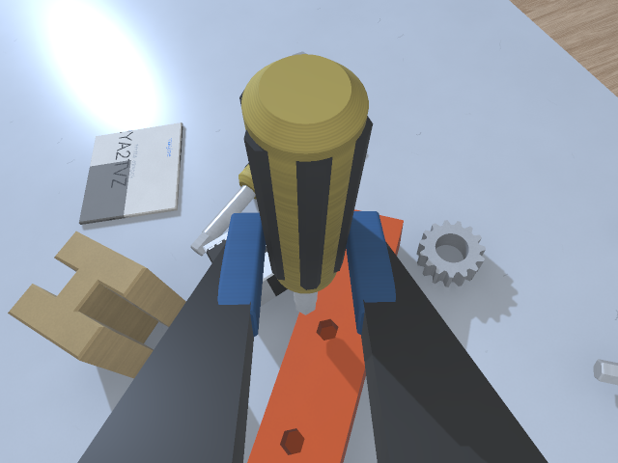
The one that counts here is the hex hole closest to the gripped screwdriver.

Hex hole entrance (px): [327, 329]
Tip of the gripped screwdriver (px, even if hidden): [305, 304]
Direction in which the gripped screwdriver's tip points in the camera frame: [-0.01, 0.43, 0.90]
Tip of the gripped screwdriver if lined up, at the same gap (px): [325, 323]
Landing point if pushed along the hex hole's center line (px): [308, 311]
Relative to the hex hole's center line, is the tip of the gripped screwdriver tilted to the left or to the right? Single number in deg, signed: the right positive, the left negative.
-6
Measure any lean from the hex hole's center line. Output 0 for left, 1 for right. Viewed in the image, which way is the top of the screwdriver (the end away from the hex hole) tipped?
1
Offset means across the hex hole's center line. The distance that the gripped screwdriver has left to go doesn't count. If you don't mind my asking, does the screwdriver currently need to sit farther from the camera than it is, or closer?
closer
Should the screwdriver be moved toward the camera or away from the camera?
toward the camera
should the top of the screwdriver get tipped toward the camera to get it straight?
no
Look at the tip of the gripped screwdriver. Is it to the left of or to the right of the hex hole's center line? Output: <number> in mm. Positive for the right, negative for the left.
-4.9
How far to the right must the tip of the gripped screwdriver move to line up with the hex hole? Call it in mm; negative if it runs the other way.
4.9
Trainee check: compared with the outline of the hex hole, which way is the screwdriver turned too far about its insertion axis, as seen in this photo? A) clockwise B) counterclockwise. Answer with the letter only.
B
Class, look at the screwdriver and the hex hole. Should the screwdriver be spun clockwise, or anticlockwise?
clockwise
